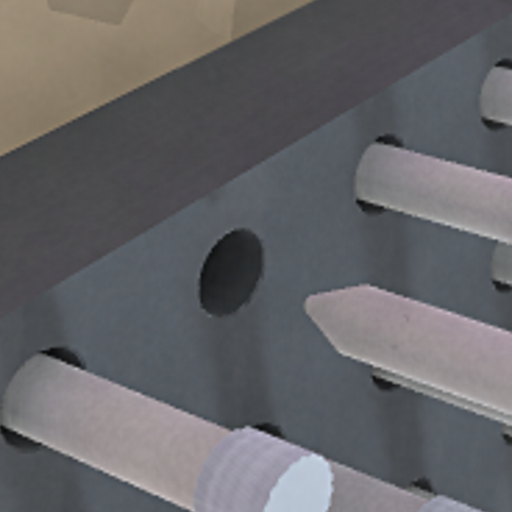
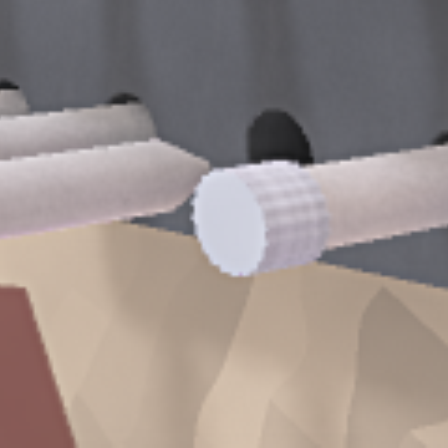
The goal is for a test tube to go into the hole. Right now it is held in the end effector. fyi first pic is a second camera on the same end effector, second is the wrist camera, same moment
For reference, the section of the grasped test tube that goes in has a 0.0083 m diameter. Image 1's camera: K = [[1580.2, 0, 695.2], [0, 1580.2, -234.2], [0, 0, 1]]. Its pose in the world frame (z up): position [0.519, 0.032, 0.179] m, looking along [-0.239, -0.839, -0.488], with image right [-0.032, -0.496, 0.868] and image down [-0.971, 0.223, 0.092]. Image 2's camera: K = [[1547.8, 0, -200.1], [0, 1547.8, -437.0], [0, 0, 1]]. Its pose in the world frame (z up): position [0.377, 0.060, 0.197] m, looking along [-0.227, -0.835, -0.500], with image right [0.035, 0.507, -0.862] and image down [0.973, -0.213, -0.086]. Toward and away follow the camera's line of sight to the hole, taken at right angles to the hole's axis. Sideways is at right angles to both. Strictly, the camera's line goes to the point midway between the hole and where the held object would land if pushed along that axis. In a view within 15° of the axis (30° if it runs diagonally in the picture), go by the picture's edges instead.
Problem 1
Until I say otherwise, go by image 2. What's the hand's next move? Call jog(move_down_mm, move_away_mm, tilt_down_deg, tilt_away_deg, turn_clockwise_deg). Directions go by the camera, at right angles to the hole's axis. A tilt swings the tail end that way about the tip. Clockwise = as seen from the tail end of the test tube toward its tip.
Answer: jog(-0.4, 0.9, 0, 0, 0)
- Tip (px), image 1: (310, 303)
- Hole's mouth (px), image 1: (233, 273)
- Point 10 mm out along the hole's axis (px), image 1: (290, 292)
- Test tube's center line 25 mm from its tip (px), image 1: (470, 359)
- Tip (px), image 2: (205, 168)
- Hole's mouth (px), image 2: (278, 154)
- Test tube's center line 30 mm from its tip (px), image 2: (19, 196)
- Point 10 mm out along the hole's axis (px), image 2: (223, 162)
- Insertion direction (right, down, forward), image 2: [0.86, 0.09, 0.50]
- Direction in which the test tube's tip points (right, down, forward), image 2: [0.86, 0.09, 0.50]
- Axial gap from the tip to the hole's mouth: 14.2 mm
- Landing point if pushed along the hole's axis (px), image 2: (283, 157)
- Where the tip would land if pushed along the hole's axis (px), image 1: (227, 275)

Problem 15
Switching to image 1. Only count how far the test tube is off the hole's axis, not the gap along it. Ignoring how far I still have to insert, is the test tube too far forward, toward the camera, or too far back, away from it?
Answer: It's too far forward.
